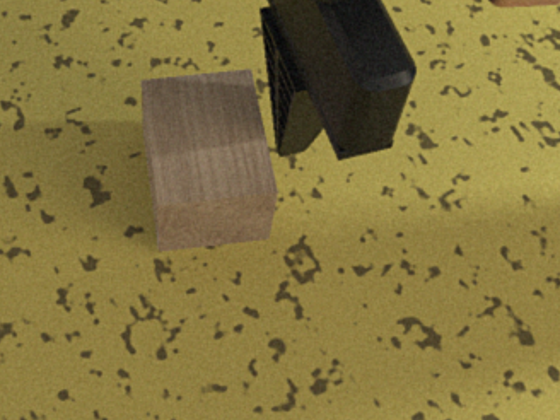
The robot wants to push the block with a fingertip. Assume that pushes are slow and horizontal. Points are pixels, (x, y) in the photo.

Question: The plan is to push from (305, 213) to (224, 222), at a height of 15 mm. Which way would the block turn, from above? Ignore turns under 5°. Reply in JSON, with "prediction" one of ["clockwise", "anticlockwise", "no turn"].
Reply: {"prediction": "clockwise"}
